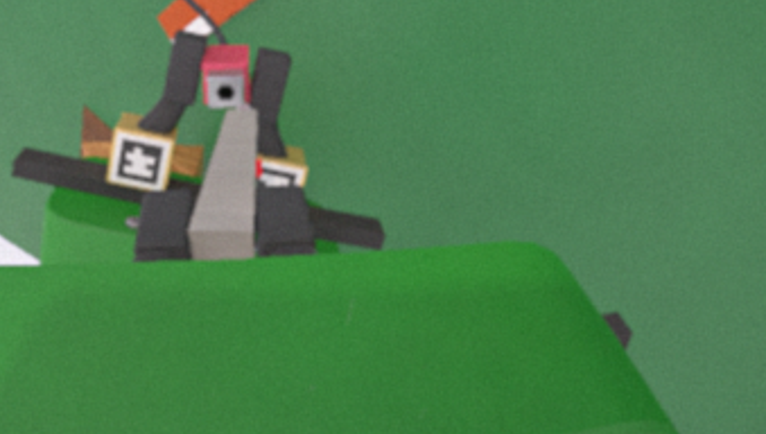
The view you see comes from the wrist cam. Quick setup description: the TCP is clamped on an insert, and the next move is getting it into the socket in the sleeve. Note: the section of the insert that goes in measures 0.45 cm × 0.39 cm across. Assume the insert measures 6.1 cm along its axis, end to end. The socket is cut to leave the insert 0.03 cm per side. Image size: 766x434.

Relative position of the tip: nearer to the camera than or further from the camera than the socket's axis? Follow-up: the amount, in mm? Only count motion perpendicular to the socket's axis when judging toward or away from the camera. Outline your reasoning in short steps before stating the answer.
Tip at [243, 111], socket at [225, 92]
Gap along the axis ≈ 6.7 mm
Pushed straight in, it lands at [243, 101]
Its miss has a component of 7.9 px further from the camera
Scale that way ≈ 3.59 px/mm
Offset = 7.9 / 3.59 = 2.2 mm
Answer: 2.2 mm further
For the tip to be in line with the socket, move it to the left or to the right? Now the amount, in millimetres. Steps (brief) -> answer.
Tip at [243, 111], socket at [225, 92]
Gap along the axis ≈ 6.7 mm
Pushed straight in, it lands at [243, 101]
Its miss has a component of 18.3 px to the right
Scale that way ≈ 3.86 px/mm
Offset = 18.3 / 3.86 = 4.7 mm
Answer: 4.7 mm left
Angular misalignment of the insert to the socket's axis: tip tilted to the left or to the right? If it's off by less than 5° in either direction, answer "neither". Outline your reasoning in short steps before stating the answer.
Tip at [243, 111]
50 mm back along its center line: [227, 215]
If it were straight, that would be at [243, 215]
The difference has a component of 16.4 px to the left
At about 5.4 px/mm, that's 16.4 / 5.4 = 3.0 mm
Its tail end leans asin(3.0 / 50) = 3° that way, so its tip points to the right
Answer: neither
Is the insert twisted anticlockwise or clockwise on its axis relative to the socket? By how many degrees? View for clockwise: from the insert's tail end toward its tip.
Hard to tell from this view: probably between 4° clockwise and 28° anticlockwise. A closer look or another angle would help.
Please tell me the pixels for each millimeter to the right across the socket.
3.9
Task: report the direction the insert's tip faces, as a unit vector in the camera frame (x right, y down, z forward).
[0.05, -0.43, 0.90]
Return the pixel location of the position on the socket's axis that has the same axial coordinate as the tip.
[225, 102]
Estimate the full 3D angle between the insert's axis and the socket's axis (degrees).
3
